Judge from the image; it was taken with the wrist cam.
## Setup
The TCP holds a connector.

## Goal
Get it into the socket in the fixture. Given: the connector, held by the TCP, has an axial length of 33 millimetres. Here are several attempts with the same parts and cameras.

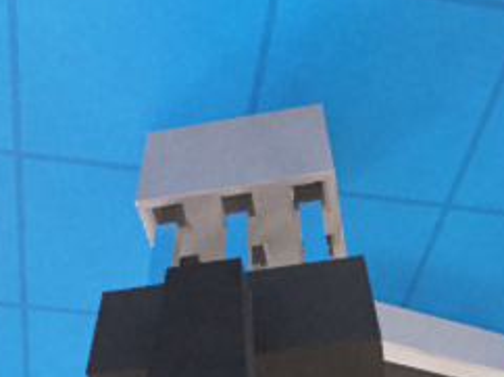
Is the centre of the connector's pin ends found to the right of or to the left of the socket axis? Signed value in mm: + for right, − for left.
0.0
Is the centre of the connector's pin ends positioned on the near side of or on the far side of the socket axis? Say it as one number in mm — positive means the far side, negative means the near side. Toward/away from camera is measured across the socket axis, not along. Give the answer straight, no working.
0.0
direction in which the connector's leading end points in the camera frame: [0.00, -0.59, 0.81]
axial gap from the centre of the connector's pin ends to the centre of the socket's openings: 3.1 mm

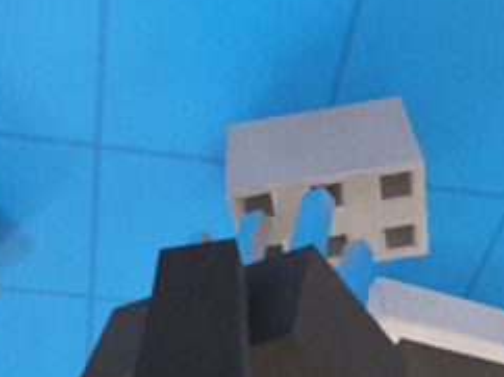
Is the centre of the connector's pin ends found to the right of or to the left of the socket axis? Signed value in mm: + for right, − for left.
-9.3
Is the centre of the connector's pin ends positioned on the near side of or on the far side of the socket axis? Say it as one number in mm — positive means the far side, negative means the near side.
-3.5
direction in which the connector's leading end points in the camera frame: [0.24, -0.63, 0.74]
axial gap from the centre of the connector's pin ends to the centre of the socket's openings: 7.2 mm

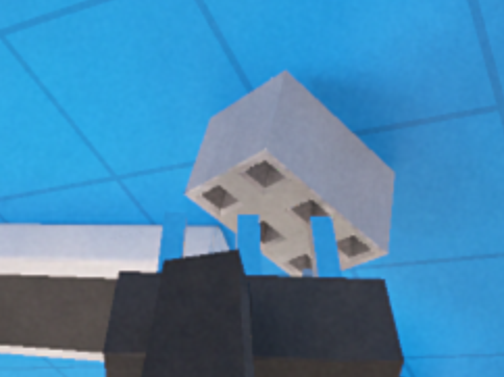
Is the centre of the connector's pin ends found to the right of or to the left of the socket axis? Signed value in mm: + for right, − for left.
-6.0
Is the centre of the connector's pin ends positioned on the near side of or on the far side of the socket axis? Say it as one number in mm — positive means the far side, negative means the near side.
-6.2
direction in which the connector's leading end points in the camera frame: [0.00, -0.59, 0.81]
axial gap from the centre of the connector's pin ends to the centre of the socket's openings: 11.7 mm

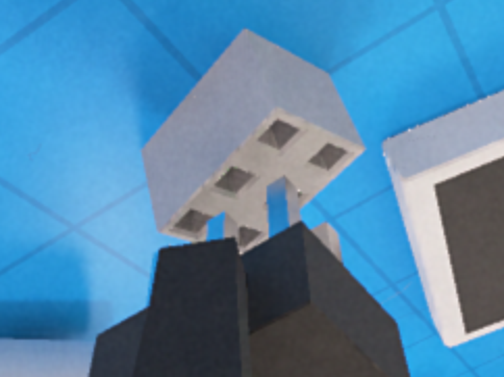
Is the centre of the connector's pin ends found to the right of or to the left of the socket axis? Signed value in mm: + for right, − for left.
-5.4
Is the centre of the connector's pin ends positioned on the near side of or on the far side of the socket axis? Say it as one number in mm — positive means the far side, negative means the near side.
+0.9
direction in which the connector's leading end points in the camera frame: [0.00, -0.59, 0.81]
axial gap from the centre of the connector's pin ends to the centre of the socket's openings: 8.8 mm

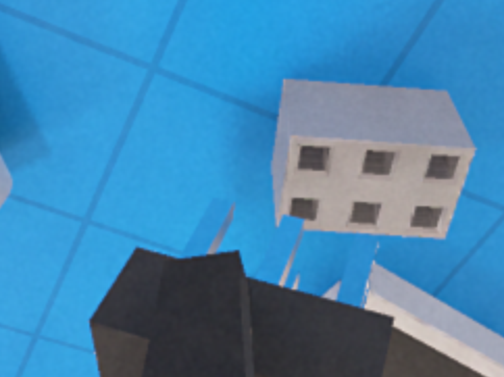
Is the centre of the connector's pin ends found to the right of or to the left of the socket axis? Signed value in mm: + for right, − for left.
-15.9
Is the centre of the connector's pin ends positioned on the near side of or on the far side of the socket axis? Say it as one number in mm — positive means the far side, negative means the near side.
-4.1
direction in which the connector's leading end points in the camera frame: [0.33, -0.60, 0.73]
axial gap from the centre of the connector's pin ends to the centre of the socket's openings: 17.0 mm

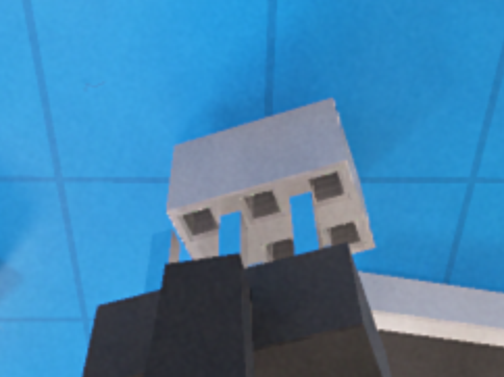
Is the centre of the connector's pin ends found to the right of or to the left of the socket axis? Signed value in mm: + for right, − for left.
-5.0
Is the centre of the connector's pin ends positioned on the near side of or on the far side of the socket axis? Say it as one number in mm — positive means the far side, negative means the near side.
-4.6
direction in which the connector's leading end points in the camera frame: [0.00, -0.59, 0.81]
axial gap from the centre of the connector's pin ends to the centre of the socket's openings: 8.9 mm

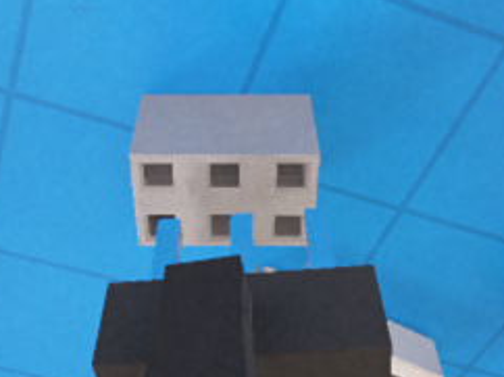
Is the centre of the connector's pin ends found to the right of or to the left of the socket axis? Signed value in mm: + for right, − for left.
+3.7
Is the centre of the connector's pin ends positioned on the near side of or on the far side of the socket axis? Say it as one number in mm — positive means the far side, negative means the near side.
-0.1
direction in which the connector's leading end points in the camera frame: [0.00, -0.59, 0.81]
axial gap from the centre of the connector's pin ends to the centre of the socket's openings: 12.2 mm

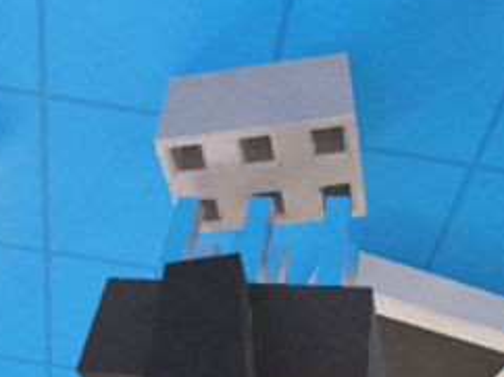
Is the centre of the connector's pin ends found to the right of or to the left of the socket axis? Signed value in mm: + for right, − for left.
+1.5
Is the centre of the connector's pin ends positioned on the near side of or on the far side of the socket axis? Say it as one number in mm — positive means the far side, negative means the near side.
+2.2
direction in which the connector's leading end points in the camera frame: [0.18, -0.75, 0.64]
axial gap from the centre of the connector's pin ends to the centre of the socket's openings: 9.4 mm
